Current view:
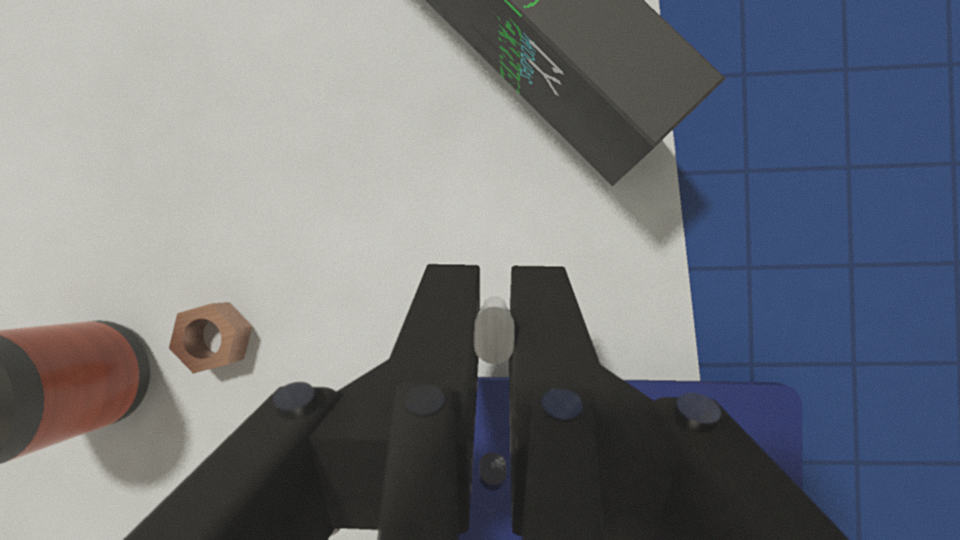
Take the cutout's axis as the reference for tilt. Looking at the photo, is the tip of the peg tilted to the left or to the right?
To the left.
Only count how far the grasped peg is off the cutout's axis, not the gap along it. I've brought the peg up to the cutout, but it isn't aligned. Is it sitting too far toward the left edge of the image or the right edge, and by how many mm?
The right edge, 1 mm
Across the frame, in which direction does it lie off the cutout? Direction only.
right
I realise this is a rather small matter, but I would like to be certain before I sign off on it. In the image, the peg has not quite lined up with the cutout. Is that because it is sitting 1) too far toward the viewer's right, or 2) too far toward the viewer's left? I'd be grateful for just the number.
1
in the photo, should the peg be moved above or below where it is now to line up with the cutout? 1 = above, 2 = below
2
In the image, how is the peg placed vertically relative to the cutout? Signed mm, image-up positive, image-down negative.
+39 mm
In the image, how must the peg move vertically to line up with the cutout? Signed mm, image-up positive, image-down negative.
-39 mm
